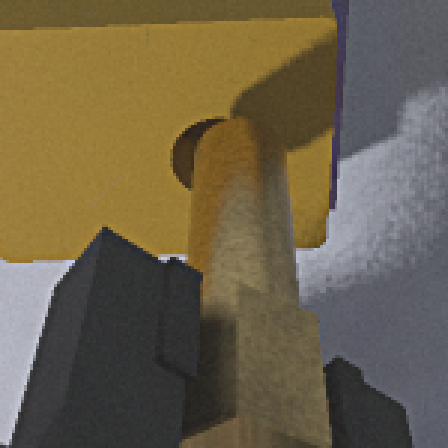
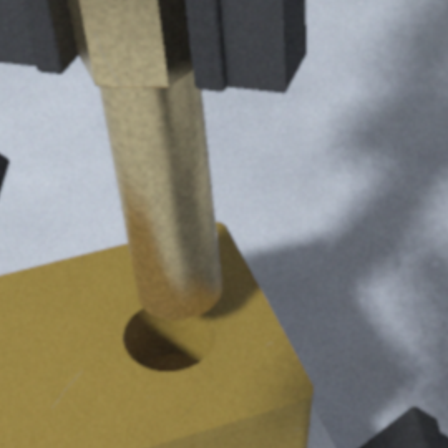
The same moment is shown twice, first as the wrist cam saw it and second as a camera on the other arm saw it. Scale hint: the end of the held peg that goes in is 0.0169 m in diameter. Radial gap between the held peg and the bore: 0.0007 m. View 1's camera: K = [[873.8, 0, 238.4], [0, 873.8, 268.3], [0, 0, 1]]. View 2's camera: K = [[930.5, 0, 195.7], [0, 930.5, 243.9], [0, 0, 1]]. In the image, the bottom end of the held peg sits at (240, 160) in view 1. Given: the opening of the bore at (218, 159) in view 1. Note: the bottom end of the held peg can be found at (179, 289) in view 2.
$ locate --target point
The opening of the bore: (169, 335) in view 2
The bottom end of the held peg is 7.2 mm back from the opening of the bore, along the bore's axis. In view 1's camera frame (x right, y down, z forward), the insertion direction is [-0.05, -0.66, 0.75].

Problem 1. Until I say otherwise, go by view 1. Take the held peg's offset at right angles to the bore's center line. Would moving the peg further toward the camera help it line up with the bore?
No
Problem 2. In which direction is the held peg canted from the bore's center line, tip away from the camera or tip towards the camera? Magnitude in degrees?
5 deg away
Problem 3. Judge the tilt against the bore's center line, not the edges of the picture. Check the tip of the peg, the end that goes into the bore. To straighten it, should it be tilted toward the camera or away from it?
Toward the camera
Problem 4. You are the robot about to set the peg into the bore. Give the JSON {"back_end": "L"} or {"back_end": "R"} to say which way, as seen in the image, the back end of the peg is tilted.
{"back_end": "L"}
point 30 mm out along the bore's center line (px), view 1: (223, 261)
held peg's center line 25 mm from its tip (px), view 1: (241, 236)
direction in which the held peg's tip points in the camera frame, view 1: [0.00, -0.59, 0.81]
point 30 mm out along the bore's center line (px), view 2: (161, 224)
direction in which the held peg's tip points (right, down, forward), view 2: [0.09, 0.76, 0.64]
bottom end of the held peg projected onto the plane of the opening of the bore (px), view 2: (181, 313)
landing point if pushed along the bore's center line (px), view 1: (238, 138)
